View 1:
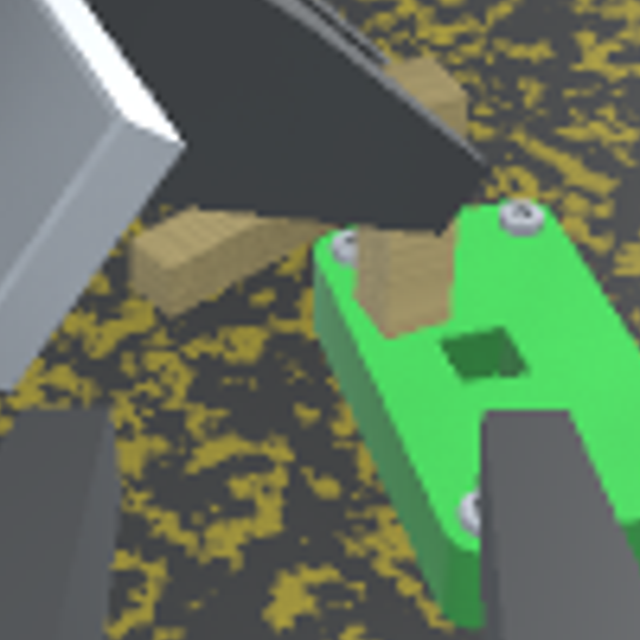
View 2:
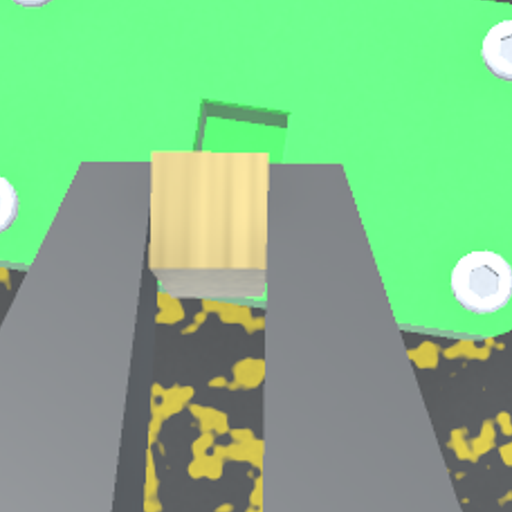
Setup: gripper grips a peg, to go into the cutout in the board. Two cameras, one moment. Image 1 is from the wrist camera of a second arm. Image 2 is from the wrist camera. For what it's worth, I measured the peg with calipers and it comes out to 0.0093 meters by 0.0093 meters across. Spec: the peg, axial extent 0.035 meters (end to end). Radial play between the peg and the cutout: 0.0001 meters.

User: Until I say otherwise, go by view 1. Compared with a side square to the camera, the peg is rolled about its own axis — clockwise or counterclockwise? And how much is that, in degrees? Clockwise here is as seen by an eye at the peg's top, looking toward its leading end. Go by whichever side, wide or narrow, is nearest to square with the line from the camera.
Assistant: Unclear from this view: probably between 9° counterclockwise and 42° counterclockwise. I'd look again from closer, or from another side.
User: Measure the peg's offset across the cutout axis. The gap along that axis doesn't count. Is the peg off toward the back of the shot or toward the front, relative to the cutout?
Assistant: Toward the front
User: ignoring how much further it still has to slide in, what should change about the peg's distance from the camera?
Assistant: make it farther
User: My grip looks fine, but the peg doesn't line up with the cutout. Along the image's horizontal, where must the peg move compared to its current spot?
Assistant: To the right of it.
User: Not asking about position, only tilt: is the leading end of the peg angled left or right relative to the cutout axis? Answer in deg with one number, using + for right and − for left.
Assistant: 0
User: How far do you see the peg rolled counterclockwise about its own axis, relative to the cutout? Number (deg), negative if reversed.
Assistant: 9
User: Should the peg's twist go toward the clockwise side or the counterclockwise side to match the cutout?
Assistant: clockwise
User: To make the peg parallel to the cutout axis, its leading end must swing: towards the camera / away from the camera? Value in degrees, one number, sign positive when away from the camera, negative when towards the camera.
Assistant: -1
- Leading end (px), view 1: (401, 308)
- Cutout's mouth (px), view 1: (483, 355)
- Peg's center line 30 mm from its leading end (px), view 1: (413, 119)
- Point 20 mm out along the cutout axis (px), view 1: (494, 239)
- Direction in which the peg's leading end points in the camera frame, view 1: [-0.04, 0.75, 0.66]
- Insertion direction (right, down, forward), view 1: [-0.04, 0.76, 0.65]
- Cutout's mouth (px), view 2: (239, 150)
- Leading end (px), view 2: (218, 251)
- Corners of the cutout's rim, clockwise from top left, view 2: (204, 101), (289, 114), (275, 199), (189, 186)
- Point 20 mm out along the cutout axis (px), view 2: (235, 118)
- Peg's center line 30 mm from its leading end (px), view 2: (210, 217)
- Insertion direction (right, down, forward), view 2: [-0.01, 0.20, 0.98]
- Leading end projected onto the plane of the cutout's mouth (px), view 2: (221, 261)
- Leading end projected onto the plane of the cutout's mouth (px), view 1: (397, 372)
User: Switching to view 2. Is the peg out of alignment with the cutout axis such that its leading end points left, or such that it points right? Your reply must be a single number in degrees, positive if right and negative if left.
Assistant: -1
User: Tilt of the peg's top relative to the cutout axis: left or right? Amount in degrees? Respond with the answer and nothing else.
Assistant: Right, 1°
